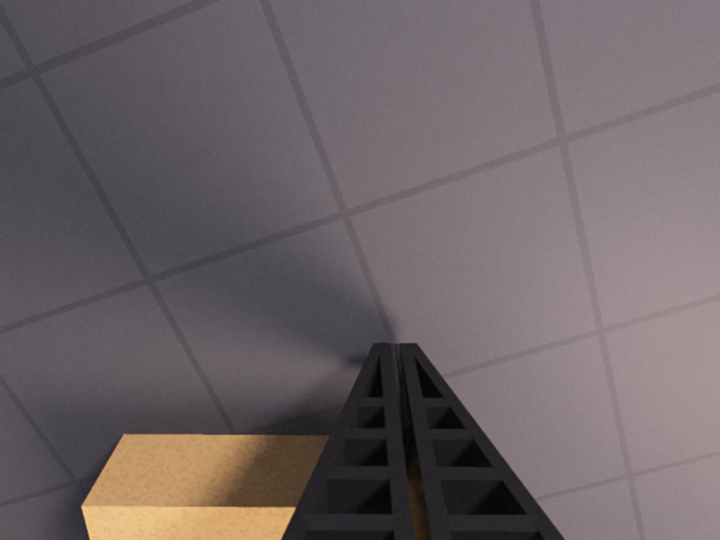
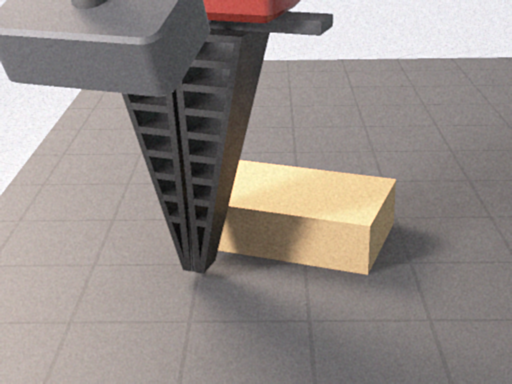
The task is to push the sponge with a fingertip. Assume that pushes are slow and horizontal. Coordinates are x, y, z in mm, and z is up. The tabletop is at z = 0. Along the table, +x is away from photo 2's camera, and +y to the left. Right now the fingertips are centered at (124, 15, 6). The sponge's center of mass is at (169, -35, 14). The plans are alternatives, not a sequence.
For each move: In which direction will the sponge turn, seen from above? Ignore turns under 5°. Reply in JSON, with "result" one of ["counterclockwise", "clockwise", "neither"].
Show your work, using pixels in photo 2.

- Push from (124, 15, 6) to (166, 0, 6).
Center of mass: (295, 212)
Path: (199, 265) to (233, 228)
Looking along the push, its line passes 31 mm left of the center of mass.
Pushing on the left turns it clockwise.
Answer: {"result": "clockwise"}

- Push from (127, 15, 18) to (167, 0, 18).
Center of mass: (295, 212)
Path: (199, 239) to (231, 206)
Looking along the push, its line passes 32 mm left of the center of mass.
Pushing on the left turns it clockwise.
Answer: {"result": "clockwise"}

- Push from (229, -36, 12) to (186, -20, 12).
Center of mass: (295, 212)
Path: (293, 173) to (268, 202)
Looking along the push, its line passes 20 mm right of the center of mass.
Pushing on the right turns it counterclockwise.
Answer: {"result": "counterclockwise"}
